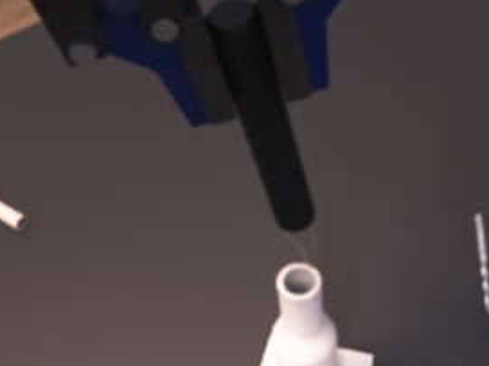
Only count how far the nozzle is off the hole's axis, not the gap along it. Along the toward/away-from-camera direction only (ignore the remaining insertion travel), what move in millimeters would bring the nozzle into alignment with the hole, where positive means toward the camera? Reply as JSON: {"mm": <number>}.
{"mm": -4.8}
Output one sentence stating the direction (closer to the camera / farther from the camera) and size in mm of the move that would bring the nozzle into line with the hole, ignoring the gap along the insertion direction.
Move it 4.8 mm farther from the camera.
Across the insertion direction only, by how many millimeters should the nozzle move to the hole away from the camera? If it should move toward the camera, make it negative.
+4.8 mm
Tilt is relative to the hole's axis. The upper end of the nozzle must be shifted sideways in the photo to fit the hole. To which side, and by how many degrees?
Right, 8°
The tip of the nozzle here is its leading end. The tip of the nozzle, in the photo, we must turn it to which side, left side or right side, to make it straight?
left
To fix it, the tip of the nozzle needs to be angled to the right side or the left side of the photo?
It needs to be angled to the left side.
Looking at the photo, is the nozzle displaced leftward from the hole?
No
